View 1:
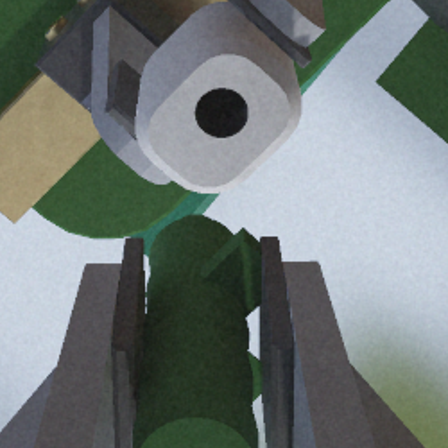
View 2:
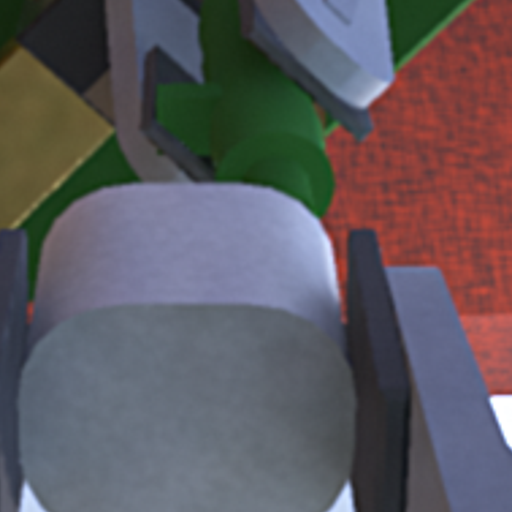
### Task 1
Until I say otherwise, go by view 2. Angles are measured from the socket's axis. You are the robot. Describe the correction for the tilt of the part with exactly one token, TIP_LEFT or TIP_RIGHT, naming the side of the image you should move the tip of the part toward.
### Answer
TIP_LEFT

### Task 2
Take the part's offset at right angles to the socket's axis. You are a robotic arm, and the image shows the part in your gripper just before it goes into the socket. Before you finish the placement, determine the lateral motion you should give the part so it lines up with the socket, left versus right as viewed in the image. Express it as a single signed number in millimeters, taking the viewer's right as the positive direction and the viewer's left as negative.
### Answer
-7.9 mm

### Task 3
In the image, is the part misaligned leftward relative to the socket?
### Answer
No

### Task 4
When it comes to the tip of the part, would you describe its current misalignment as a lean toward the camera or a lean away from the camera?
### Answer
Away

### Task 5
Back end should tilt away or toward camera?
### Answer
away

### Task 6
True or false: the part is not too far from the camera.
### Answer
False

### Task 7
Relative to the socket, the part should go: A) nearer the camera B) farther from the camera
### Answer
A
